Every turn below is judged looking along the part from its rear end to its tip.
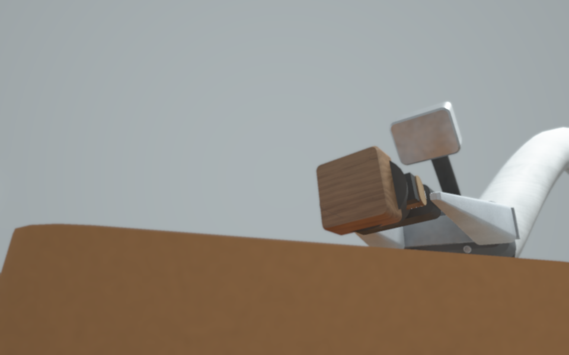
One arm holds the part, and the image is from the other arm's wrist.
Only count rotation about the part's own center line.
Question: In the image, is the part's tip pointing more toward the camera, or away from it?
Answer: toward

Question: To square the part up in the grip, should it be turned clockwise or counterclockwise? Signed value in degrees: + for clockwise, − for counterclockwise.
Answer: -6
